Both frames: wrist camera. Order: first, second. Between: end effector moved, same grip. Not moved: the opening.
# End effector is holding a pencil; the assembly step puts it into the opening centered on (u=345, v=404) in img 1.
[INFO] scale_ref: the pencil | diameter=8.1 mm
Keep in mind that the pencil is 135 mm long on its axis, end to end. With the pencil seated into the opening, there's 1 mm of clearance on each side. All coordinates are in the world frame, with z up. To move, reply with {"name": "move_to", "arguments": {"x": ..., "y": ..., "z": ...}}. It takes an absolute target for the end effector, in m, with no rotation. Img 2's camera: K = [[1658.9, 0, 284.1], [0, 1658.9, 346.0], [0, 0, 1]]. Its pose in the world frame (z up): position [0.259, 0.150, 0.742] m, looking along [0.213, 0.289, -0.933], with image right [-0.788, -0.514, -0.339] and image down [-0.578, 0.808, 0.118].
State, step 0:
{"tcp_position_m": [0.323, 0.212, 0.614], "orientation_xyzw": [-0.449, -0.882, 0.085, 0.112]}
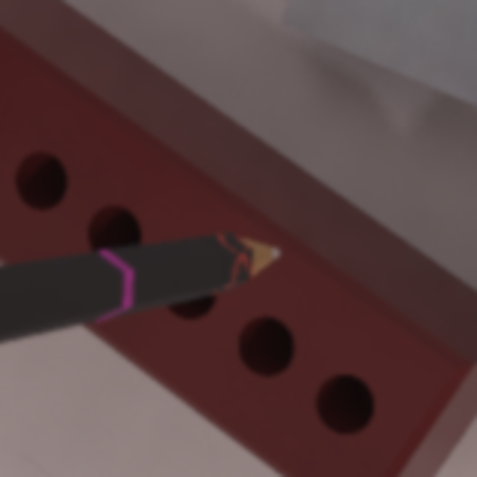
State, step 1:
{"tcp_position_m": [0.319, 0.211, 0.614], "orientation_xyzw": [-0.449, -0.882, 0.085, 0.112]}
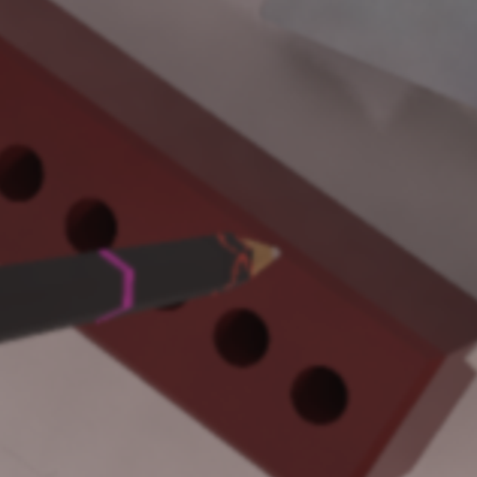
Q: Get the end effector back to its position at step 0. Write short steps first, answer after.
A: Now at [0.319, 0.211, 0.614]
Move by [0.004, 0.001, 0.000]
x: 0.319 + 0.004 = 0.323
y: 0.211 + 0.001 = 0.212
z: 0.614 + 0.000 = 0.614
Answer: {"name": "move_to", "arguments": {"x": 0.323, "y": 0.212, "z": 0.614}}
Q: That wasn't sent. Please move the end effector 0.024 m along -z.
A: {"name": "move_to", "arguments": {"x": 0.319, "y": 0.211, "z": 0.590}}
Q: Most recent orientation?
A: [-0.449, -0.882, 0.085, 0.112]
